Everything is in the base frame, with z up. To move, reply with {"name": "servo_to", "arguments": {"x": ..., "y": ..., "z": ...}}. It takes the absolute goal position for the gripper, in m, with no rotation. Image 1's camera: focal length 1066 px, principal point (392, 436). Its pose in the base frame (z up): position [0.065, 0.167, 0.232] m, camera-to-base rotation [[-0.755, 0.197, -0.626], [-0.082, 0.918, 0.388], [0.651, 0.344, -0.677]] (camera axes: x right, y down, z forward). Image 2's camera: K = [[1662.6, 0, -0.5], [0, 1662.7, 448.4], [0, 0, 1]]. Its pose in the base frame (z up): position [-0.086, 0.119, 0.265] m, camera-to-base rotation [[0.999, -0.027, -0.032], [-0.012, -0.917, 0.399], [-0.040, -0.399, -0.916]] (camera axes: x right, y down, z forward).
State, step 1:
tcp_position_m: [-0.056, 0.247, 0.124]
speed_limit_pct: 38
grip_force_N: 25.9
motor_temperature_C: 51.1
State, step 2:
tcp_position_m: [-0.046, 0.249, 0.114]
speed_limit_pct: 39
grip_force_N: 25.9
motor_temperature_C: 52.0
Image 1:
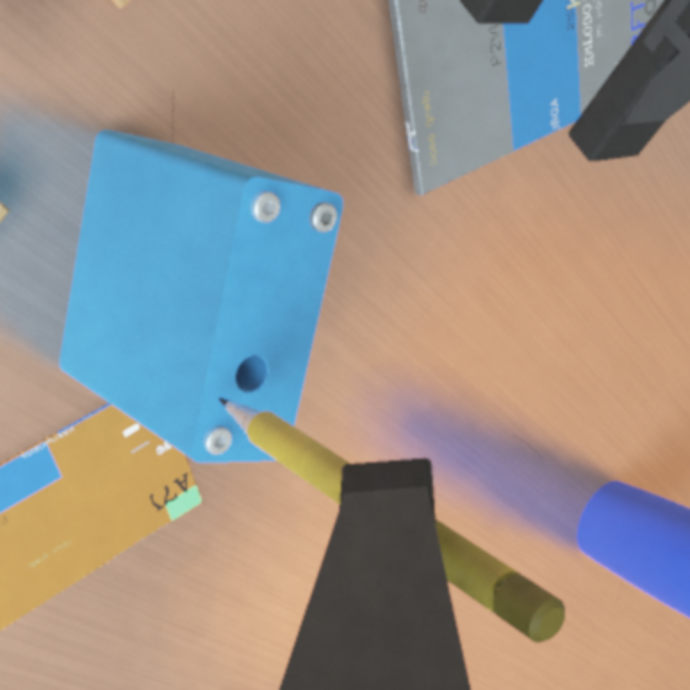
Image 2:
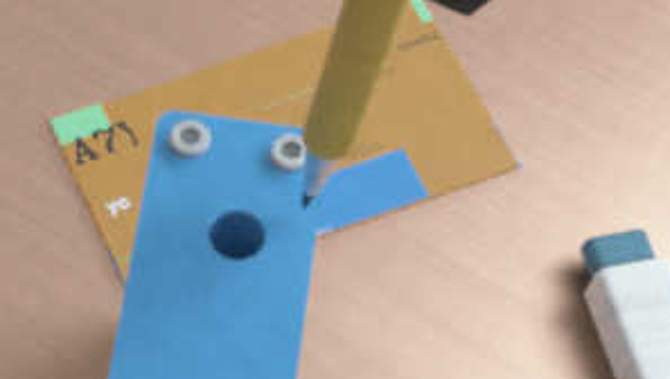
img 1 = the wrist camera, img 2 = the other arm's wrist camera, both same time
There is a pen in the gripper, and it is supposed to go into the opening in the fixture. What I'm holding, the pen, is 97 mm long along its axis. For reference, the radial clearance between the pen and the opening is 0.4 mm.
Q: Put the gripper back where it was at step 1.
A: {"name": "servo_to", "arguments": {"x": -0.056, "y": 0.247, "z": 0.124}}

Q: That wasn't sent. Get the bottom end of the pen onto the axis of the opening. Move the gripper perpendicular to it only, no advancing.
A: {"name": "servo_to", "arguments": {"x": -0.056, "y": 0.246, "z": 0.114}}

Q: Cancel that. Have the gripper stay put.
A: {"name": "servo_to", "arguments": {"x": -0.046, "y": 0.249, "z": 0.114}}

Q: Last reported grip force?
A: 25.9 N
